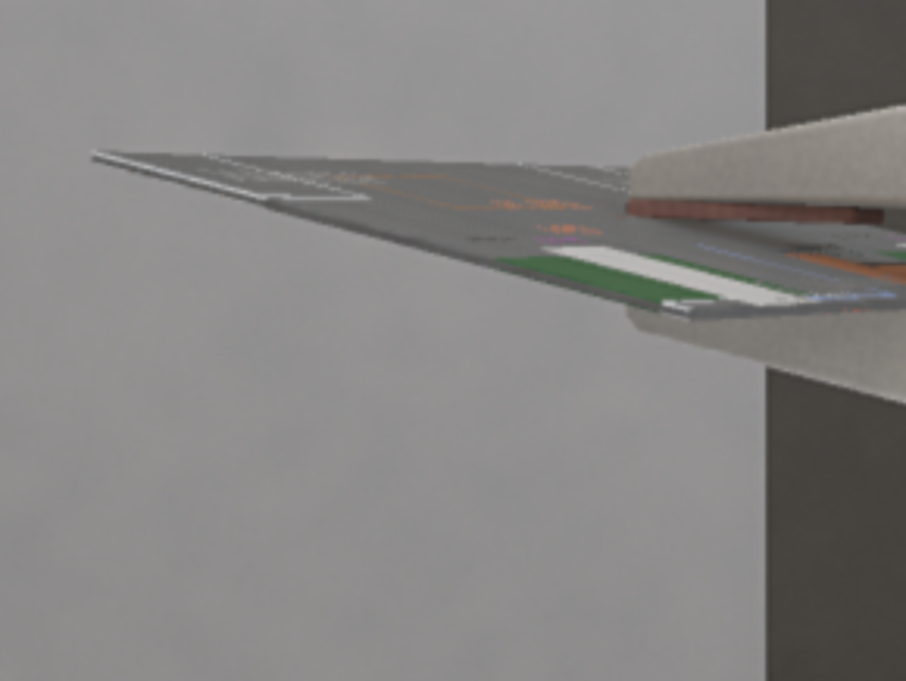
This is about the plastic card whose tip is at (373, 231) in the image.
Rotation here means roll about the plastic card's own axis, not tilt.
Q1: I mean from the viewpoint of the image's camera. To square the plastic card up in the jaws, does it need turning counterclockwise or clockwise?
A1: counterclockwise
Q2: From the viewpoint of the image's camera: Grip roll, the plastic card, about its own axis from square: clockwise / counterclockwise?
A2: clockwise
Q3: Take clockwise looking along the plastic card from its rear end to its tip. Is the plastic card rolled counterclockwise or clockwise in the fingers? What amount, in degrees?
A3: 11° counterclockwise
